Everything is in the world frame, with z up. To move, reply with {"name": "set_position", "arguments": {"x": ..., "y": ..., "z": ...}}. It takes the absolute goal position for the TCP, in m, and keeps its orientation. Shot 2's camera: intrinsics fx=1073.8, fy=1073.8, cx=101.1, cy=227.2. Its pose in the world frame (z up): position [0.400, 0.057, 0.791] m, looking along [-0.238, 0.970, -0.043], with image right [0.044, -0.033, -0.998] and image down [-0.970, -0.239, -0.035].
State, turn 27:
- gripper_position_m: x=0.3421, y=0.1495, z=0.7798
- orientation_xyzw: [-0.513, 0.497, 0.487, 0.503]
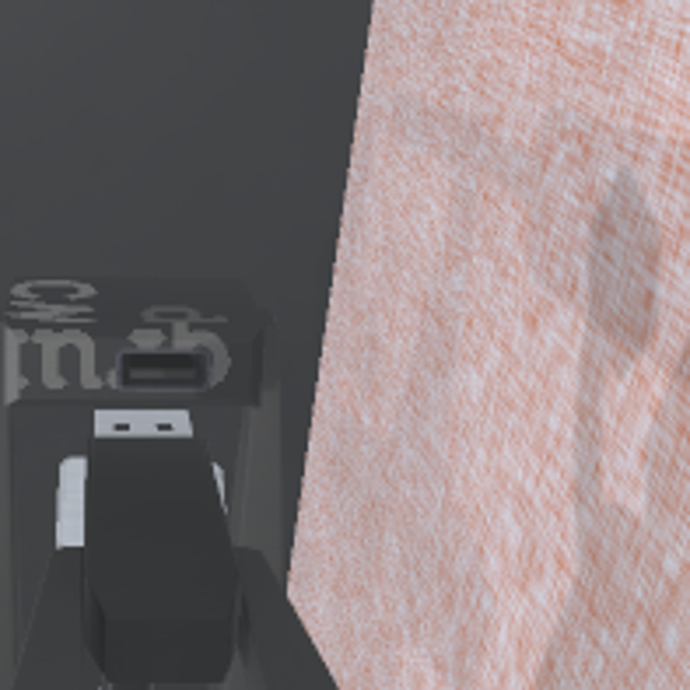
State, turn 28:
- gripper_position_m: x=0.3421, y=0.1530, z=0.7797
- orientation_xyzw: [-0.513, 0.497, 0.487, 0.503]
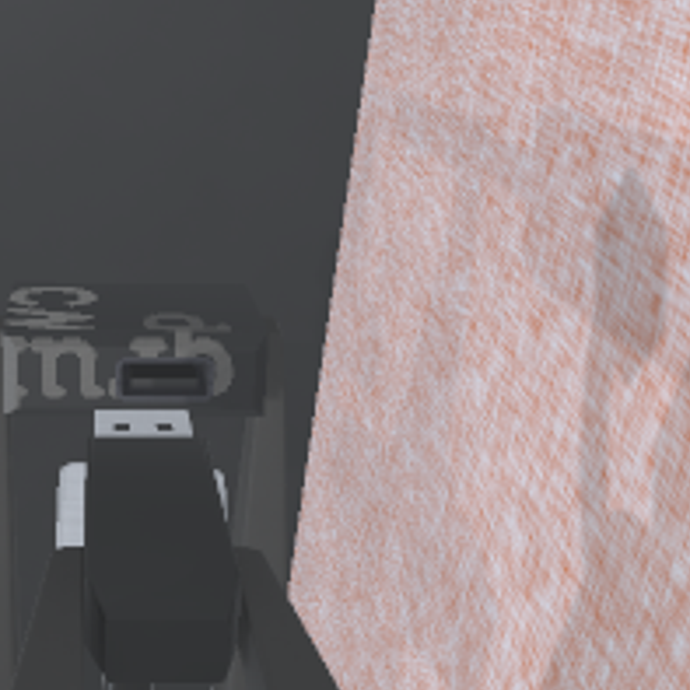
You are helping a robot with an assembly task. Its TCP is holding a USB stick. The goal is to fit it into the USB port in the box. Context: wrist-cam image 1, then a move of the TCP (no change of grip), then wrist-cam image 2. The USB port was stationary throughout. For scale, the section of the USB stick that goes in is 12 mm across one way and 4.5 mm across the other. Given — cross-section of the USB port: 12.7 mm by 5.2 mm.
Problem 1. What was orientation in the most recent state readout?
[-0.513, 0.497, 0.487, 0.503]
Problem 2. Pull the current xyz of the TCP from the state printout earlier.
x=0.3421, y=0.1530, z=0.7797
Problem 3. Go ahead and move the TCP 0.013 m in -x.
{"name": "set_position", "arguments": {"x": 0.3291, "y": 0.1530, "z": 0.7797}}
